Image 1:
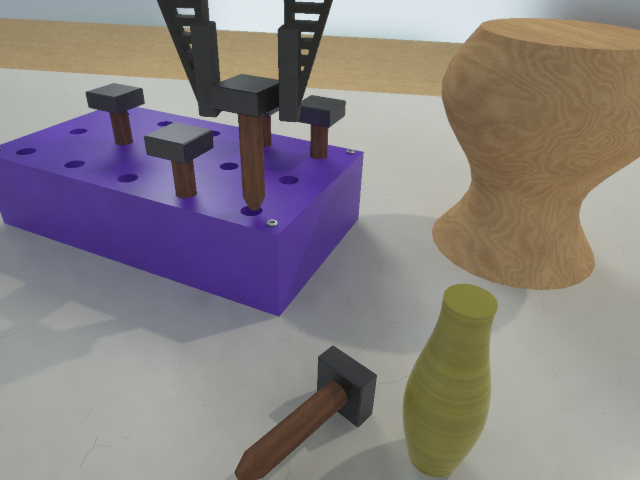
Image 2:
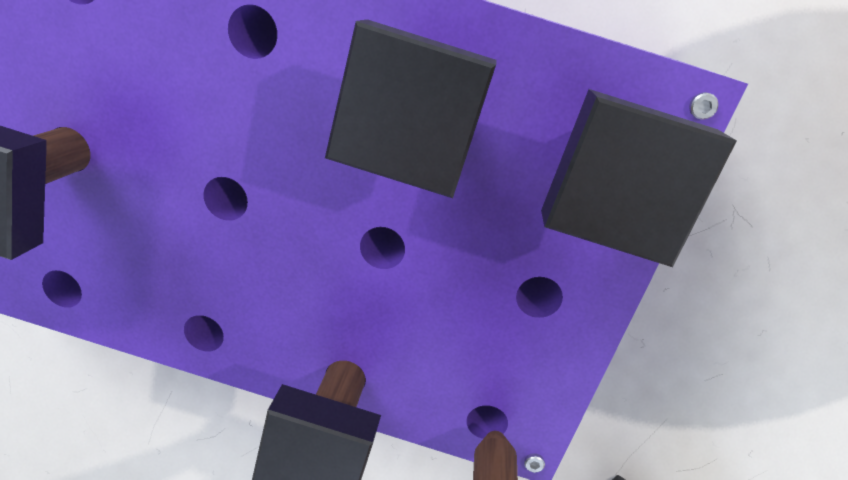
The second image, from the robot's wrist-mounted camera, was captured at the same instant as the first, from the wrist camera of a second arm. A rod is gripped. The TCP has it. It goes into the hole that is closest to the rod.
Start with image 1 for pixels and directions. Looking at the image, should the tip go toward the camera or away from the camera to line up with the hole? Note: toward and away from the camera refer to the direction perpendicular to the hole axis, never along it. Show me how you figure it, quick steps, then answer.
Image 1: tip at x=254, y=207, hole at x=251, y=210
Image 2: tip at x=495, y=438, hole at x=487, y=422
Let g be the gap along the axis, d the offset away from image 1's camera, and s the offset to the right in image 1
s ≈ 1.3 mm
In image 1 it looks 1.1 mm out along the axis: 0.88 g + 0.48 d = 1.1
In image 2 it looks 3.2 mm out along the axis: 0.62 g - 0.75 d - 0.21 s = 3.2
Solving: g = 2.6 mm, d = -2.5 mm
Answer: Away
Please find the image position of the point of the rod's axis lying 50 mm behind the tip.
x=248, y=84
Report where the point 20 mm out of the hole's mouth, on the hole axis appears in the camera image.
x=249, y=166
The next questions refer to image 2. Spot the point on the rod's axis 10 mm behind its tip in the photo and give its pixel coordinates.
x=495, y=471
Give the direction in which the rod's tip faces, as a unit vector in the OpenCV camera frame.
[0.12, -0.37, 0.92]
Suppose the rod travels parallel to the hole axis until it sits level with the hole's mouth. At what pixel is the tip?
x=495, y=430
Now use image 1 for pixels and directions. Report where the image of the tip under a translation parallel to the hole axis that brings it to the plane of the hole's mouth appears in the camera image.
x=254, y=213
